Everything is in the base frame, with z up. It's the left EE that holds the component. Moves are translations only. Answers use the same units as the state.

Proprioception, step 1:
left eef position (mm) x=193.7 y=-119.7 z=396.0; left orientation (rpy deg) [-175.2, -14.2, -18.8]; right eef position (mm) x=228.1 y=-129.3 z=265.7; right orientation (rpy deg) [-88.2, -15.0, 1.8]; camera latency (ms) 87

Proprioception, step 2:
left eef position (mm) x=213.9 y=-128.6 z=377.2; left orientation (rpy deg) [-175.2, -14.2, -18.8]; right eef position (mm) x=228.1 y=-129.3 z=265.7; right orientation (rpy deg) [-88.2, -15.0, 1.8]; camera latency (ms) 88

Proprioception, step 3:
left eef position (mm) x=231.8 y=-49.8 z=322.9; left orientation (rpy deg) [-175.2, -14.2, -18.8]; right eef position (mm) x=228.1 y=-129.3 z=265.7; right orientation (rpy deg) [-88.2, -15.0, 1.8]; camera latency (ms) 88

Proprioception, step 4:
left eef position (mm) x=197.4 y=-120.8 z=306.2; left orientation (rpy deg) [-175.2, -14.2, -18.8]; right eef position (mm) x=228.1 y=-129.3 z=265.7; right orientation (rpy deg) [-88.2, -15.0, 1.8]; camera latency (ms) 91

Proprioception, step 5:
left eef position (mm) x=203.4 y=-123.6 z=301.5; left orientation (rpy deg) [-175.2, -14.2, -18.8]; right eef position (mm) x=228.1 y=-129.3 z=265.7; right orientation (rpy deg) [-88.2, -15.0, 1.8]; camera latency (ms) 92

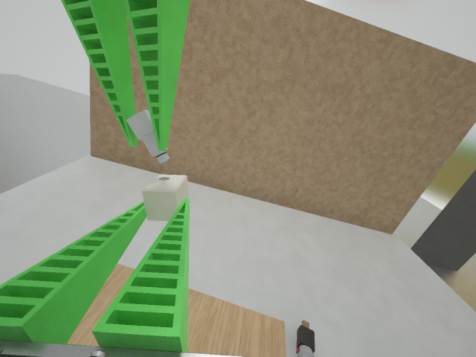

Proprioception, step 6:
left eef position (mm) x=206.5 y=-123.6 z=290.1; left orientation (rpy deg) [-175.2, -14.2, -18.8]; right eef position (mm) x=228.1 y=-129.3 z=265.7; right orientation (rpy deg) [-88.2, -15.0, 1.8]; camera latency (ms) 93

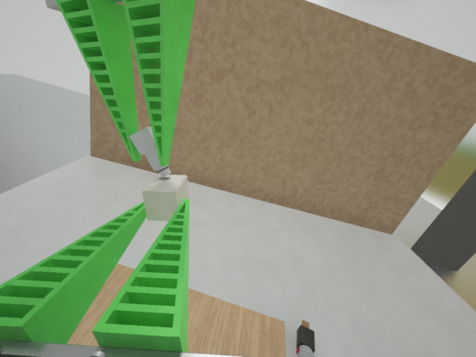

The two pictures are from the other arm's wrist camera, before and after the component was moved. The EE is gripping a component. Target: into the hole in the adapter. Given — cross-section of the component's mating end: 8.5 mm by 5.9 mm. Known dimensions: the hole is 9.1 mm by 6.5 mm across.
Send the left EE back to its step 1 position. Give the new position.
x=193.7 y=-119.7 z=396.0
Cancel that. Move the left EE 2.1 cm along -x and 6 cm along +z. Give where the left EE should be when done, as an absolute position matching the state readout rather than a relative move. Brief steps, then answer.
Now at x=206.5 y=-123.6 z=290.1
Move by x=-21.0 y=0.0 z=60.0
x: 206.5 - 21.0 = 185.5
y: -123.6 + 0.0 = -123.6
z: 290.1 + 60.0 = 350.1
Answer: x=185.5 y=-123.6 z=350.1
